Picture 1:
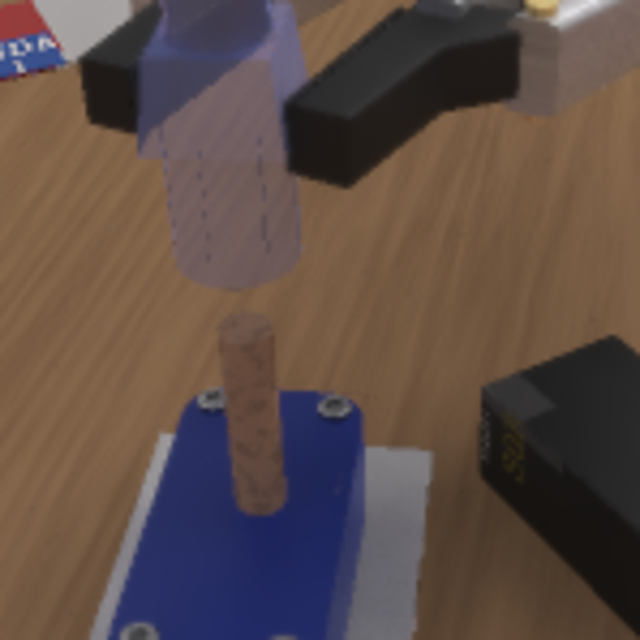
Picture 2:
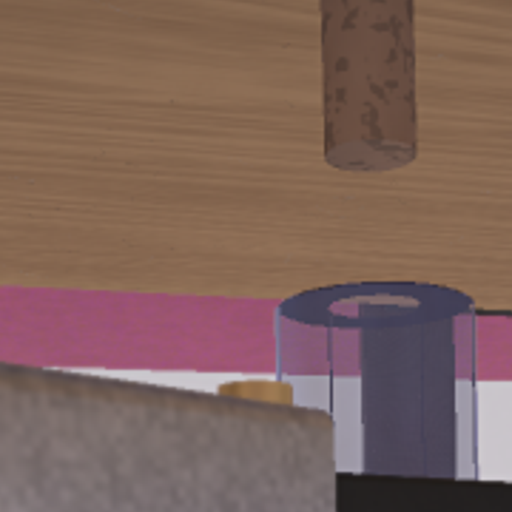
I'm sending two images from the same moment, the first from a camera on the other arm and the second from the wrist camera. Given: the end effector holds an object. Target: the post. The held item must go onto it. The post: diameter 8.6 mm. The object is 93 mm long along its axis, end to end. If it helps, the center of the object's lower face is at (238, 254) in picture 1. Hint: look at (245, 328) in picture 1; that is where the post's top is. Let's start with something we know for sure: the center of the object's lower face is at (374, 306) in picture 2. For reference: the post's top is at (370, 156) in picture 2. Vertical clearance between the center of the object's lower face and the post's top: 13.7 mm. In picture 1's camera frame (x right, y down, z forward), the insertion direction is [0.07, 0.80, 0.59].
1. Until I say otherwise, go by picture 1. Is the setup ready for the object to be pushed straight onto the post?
Yes. It's lined up and straight, so guide it straight on.
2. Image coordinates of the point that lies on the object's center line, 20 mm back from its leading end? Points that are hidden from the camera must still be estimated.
(227, 134)
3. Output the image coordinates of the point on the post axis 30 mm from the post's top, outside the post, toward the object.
(229, 158)
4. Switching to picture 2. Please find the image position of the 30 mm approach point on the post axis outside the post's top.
(379, 481)
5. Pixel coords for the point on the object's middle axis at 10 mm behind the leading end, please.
(377, 414)
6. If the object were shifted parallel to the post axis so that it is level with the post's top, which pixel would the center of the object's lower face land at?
(370, 156)
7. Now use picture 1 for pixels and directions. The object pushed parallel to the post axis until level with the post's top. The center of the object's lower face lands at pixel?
(245, 328)
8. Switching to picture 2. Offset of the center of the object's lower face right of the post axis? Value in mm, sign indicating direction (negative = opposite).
0
